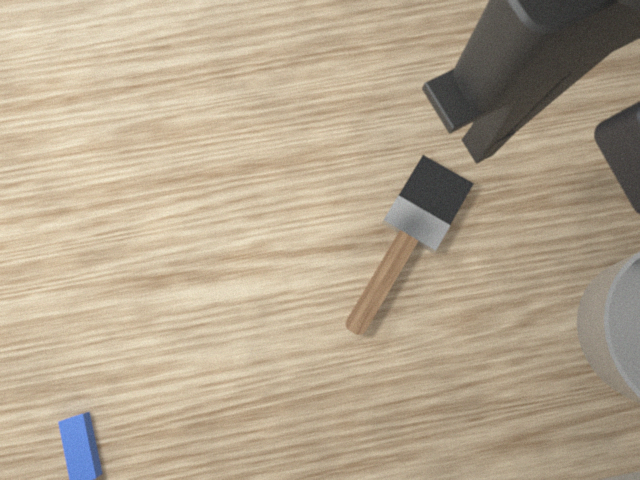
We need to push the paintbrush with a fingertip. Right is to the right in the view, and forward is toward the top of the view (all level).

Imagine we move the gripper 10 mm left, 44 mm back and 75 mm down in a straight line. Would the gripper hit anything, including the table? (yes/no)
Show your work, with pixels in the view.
Path of the gripper's tip: (477, 147) to (436, 234)
Height above the table: 114 mm to 39 mm
Nothing is in the way.
Answer: no
